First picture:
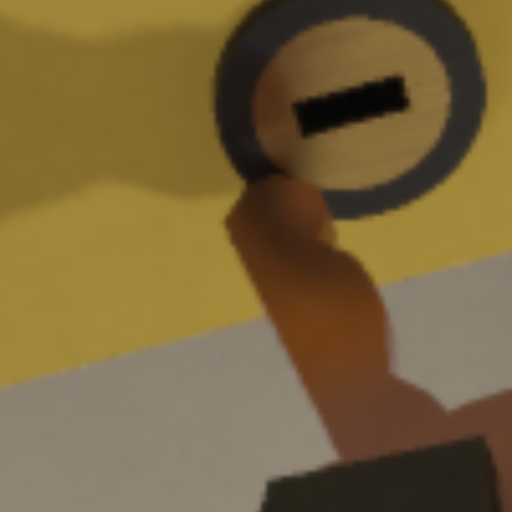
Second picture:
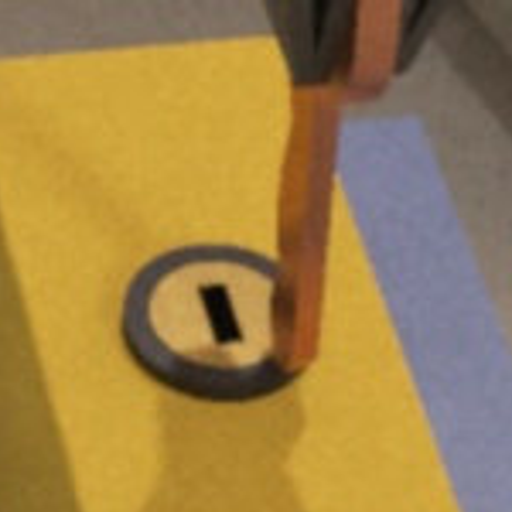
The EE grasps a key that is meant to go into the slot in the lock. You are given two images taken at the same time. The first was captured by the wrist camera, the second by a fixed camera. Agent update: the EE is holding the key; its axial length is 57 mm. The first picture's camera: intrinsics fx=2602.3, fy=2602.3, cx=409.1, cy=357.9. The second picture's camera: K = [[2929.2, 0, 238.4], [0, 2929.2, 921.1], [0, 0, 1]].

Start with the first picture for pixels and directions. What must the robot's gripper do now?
Swing the key's rear end 10 degrees left, pivoting on its leading end. Twist it 3 degrees clockwise, as seen from its rear end. Shift the key 0.0069 m right and 0.0052 m towards the camera. Then slide it straight in.
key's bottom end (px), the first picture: [265, 194]
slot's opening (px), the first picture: [351, 105]
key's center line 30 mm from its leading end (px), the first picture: [399, 442]
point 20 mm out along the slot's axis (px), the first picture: [394, 276]
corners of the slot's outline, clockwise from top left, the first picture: [291, 102], [402, 72], [411, 108], [301, 138]
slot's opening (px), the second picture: [220, 314]
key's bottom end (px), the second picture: [290, 363]
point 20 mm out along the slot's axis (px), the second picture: [243, 150]
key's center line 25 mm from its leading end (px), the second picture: [310, 126]
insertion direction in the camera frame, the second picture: [-0.11, 0.54, 0.84]
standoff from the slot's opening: 0.0003 m
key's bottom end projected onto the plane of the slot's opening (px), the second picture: [289, 365]
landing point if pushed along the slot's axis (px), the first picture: [265, 191]
